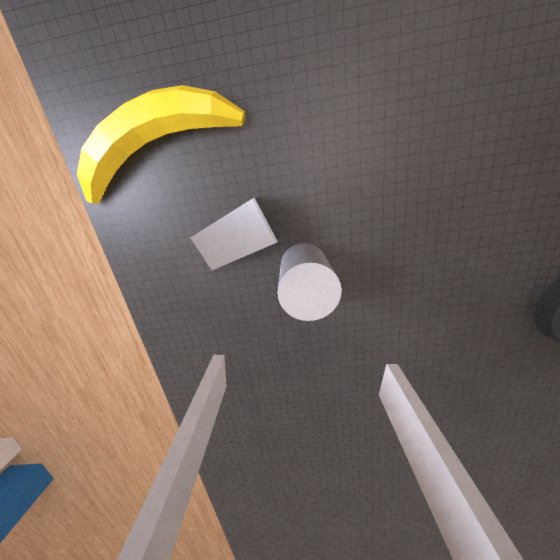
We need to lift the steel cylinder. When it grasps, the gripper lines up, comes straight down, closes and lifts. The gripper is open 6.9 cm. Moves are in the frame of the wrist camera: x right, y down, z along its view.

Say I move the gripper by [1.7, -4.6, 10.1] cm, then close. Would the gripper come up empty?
No
